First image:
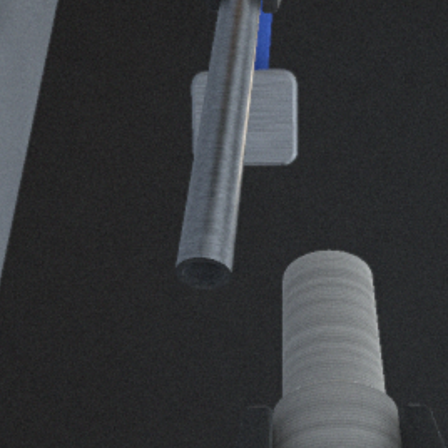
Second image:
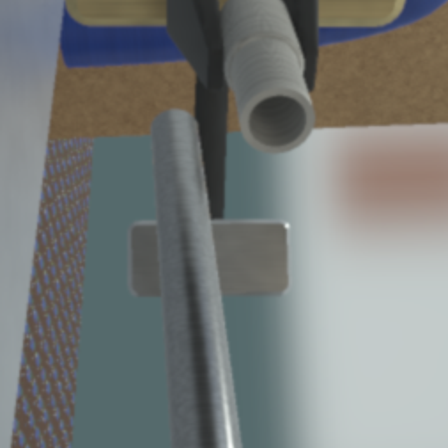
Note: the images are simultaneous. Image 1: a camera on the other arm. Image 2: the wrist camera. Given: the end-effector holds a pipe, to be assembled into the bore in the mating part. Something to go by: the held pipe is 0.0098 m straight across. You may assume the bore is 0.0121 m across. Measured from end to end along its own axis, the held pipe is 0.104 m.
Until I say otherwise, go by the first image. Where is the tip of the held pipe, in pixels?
(203, 273)

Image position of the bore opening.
(327, 280)

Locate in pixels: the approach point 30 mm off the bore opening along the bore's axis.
(321, 165)

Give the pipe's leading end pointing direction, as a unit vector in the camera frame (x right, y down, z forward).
[-0.04, 0.72, -0.69]

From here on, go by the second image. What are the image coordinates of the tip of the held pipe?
(174, 128)

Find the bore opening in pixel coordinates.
(277, 121)

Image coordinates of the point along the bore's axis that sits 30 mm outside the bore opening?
(297, 203)

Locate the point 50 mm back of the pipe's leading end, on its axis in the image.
(192, 312)

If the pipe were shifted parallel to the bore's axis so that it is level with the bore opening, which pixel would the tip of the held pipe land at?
(173, 127)

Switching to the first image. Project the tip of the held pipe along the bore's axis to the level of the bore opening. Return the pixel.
(203, 276)

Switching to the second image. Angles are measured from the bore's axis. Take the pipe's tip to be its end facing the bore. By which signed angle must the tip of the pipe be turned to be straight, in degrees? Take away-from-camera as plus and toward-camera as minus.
+7°

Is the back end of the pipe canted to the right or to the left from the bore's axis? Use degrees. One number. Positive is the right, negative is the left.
1

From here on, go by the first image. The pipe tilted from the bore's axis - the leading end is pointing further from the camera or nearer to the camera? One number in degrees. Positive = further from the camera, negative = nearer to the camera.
7

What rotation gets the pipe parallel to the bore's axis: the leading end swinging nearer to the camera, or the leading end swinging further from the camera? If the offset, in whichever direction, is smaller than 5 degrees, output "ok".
nearer
